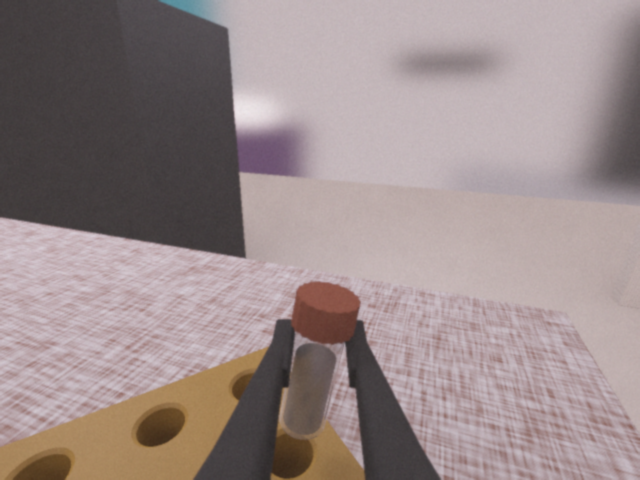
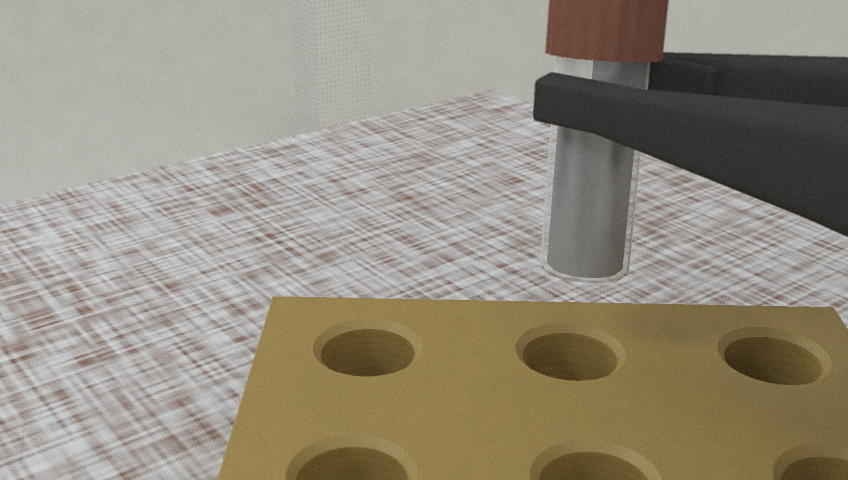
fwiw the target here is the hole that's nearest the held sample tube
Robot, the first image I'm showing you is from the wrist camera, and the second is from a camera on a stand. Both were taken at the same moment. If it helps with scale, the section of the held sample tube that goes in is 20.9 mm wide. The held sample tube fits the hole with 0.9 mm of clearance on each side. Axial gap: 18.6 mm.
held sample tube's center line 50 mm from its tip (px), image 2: [603, 58]

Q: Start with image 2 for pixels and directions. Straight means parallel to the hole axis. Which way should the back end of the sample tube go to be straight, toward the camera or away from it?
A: Toward the camera, by 11°.

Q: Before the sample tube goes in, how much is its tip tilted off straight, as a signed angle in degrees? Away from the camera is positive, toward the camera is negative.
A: -11°

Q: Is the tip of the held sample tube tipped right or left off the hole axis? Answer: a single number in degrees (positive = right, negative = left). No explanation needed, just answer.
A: 0
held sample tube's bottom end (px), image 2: [583, 271]
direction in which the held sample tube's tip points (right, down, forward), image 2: [-0.05, 0.96, 0.26]
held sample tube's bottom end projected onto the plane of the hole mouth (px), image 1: [302, 449]
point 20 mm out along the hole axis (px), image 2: [576, 276]

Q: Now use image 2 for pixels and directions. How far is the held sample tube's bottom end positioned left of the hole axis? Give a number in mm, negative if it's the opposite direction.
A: -1.6

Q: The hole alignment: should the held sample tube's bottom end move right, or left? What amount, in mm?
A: left, 1.6 mm
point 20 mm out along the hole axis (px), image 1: [288, 420]
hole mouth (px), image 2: [570, 350]
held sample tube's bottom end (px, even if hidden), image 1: [302, 421]
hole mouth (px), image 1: [289, 451]
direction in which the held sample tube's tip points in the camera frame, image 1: [-0.19, 0.94, 0.29]

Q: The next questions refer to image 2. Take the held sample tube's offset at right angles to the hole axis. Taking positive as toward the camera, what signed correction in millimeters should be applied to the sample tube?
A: +5.9 mm
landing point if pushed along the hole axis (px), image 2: [578, 338]
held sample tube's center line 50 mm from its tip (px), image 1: [322, 326]

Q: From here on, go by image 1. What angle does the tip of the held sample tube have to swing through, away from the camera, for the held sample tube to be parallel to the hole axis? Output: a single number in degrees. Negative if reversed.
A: +3

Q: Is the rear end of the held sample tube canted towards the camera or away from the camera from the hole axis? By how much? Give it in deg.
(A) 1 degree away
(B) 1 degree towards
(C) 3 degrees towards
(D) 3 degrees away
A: D

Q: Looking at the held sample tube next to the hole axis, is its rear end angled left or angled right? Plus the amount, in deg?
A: right, 10 degrees

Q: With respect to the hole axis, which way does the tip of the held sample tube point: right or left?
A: left
